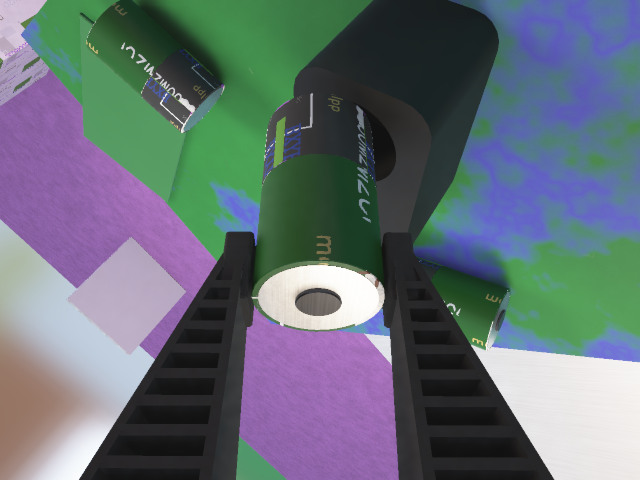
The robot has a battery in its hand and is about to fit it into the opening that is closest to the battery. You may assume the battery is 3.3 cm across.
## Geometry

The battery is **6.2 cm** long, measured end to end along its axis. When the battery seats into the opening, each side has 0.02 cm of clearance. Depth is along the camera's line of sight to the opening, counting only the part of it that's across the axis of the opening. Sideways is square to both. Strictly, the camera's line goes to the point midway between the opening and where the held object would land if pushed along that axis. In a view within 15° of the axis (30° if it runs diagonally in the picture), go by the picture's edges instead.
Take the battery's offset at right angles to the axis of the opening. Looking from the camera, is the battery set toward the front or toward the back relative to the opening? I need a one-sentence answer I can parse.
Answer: It is set toward the front.
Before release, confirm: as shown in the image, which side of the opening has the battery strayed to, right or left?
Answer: Left
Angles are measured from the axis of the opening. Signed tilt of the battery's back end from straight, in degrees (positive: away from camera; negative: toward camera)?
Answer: -17°
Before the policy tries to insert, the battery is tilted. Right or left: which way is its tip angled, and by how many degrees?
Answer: Left, 27 degrees
